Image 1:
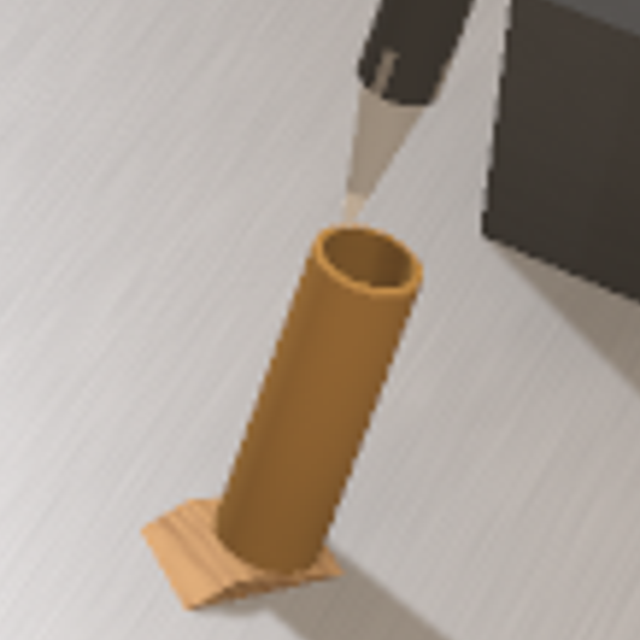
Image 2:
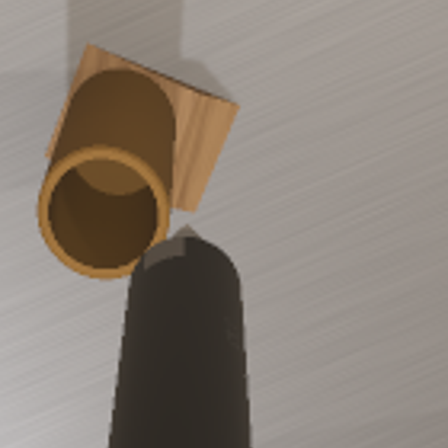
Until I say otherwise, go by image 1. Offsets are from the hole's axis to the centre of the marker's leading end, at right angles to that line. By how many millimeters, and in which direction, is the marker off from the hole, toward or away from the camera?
9 mm toward the camera
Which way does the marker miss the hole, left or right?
left
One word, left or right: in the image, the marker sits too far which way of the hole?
left
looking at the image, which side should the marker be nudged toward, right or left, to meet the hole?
right
